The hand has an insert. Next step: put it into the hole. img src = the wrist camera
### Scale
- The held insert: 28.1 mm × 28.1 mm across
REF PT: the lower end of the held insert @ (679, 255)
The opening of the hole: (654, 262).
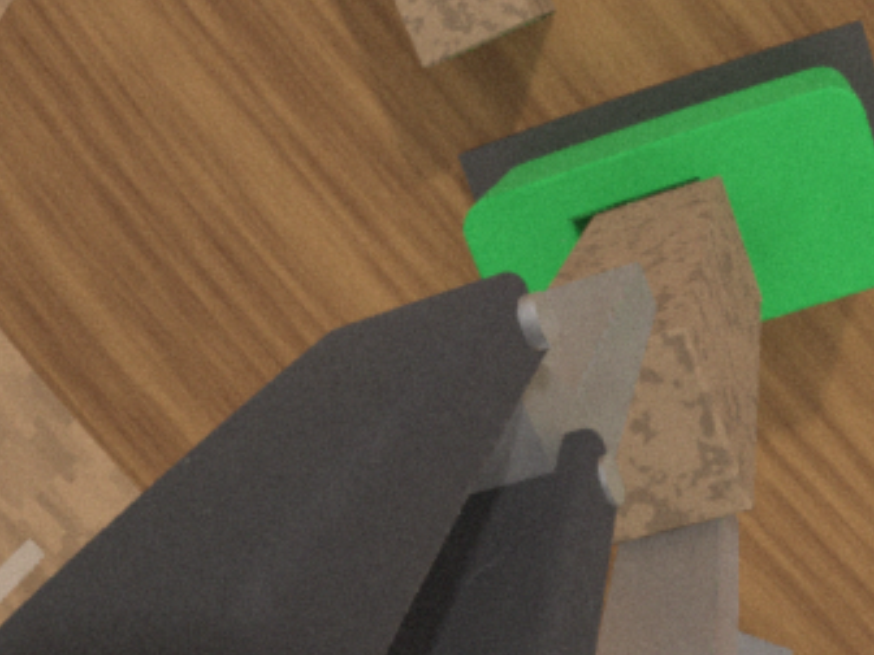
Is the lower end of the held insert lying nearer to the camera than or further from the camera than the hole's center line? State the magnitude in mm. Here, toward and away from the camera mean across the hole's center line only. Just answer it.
Nearer, 4 mm
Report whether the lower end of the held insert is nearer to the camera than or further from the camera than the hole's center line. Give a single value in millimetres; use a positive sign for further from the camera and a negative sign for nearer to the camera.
-4
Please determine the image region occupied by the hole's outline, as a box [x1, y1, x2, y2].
[571, 181, 737, 339]
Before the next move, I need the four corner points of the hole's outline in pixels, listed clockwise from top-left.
(571, 222), (695, 181), (737, 303), (616, 339)
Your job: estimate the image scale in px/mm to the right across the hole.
4.6
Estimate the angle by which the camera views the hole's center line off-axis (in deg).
18°
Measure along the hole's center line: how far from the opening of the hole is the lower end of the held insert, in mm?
2 mm
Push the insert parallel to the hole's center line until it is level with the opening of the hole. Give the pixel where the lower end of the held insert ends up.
(679, 252)
